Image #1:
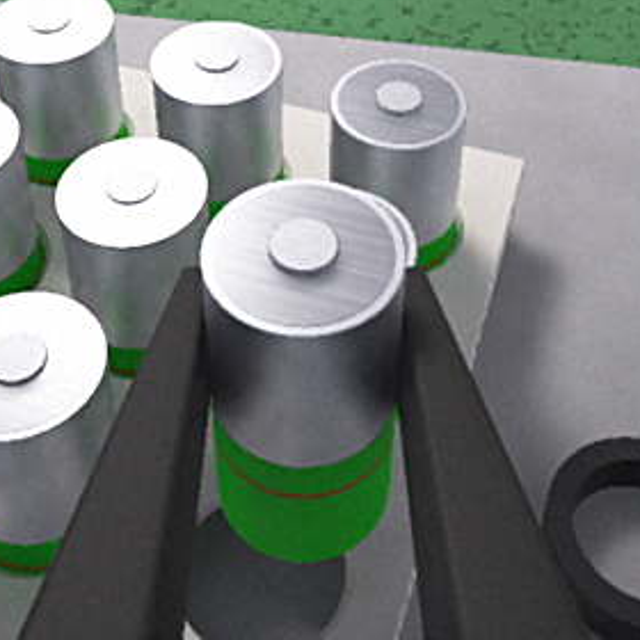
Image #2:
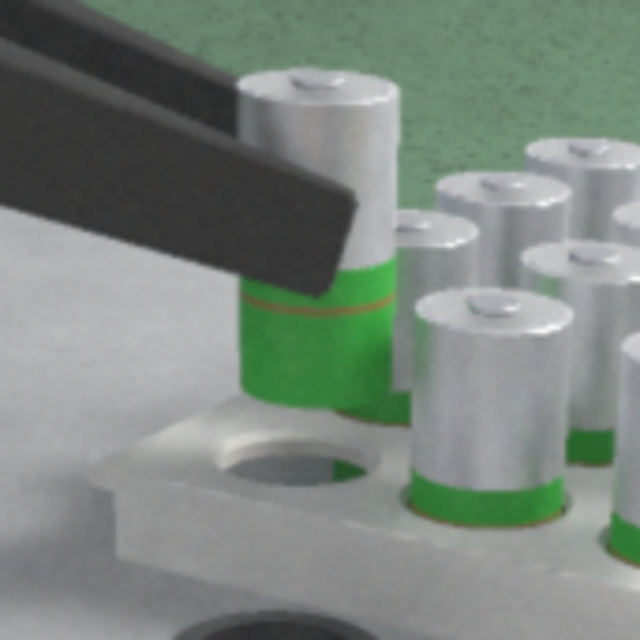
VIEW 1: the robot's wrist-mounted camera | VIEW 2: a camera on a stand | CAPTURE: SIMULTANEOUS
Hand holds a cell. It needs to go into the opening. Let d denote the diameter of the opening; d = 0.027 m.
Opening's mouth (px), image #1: [259, 563]
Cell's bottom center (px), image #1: [303, 478]
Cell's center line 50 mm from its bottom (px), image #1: [303, 250]
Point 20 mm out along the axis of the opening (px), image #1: [256, 489]
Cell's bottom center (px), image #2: [315, 386]
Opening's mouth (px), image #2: [296, 457]
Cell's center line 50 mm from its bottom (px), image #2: [317, 84]
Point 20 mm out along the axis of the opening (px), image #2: [297, 345]
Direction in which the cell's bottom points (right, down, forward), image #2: [-0.04, 0.88, 0.48]
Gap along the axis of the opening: 15.2 mm
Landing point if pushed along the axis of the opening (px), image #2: [315, 472]
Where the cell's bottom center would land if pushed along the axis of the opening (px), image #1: [303, 533]

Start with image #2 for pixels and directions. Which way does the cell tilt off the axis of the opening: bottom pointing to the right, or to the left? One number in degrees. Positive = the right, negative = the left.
0

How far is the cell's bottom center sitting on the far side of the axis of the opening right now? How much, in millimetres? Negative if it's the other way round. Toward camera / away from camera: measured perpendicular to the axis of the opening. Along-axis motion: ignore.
-7.6

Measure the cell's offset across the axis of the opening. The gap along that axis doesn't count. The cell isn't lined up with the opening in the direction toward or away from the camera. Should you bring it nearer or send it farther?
Farther

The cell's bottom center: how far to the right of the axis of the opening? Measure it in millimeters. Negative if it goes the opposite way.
3.2

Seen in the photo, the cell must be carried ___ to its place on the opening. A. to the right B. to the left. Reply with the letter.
B

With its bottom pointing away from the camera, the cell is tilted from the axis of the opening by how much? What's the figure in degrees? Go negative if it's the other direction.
0

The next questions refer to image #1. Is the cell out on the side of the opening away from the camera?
Yes

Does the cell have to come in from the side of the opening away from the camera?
Yes
